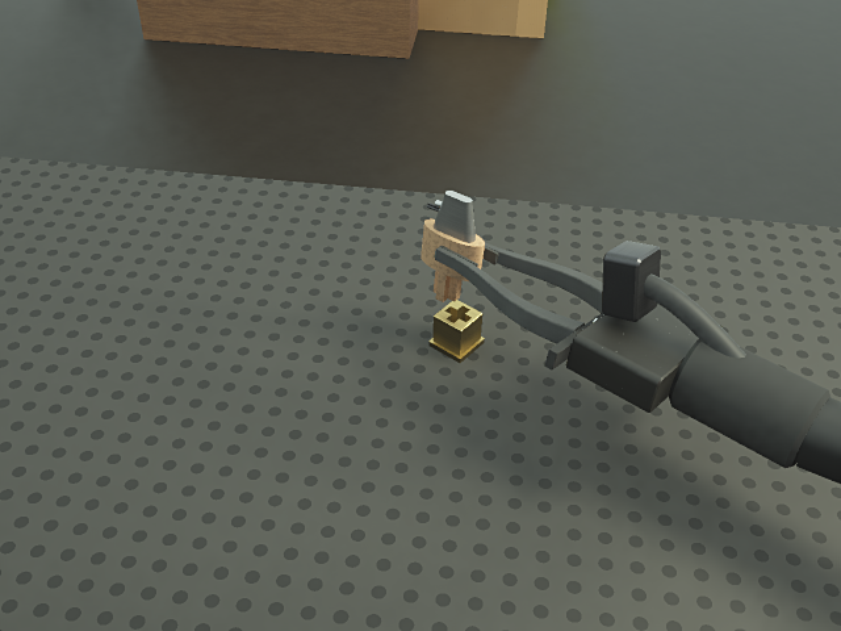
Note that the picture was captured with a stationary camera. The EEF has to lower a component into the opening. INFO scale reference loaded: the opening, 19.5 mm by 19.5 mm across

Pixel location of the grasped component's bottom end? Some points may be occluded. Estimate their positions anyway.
(446, 295)

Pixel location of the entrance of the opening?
(458, 314)

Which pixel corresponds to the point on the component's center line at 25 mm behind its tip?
(450, 265)

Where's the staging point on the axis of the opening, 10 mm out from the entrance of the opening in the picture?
(458, 303)

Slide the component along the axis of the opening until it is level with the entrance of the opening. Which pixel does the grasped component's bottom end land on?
(445, 309)

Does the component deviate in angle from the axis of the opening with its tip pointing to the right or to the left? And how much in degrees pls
Left, 3.7°

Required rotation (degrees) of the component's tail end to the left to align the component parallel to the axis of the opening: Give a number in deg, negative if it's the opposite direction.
3.7

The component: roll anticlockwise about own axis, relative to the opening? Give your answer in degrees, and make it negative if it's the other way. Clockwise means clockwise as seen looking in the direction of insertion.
5.3

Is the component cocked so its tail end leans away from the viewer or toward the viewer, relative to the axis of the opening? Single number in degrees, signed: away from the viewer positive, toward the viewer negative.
3.8

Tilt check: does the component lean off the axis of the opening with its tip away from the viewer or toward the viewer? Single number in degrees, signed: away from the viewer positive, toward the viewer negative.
-3.8

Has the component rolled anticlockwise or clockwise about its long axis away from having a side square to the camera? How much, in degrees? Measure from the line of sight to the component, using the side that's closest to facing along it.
Clockwise, 28.6°

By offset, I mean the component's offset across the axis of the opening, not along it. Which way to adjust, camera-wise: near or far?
Near.

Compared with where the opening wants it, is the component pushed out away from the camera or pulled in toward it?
Pushed out

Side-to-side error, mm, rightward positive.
-9 mm

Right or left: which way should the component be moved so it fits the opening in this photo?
right

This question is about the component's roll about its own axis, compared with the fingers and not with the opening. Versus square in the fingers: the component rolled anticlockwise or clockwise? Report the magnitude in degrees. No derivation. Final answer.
Anticlockwise, 5.3°
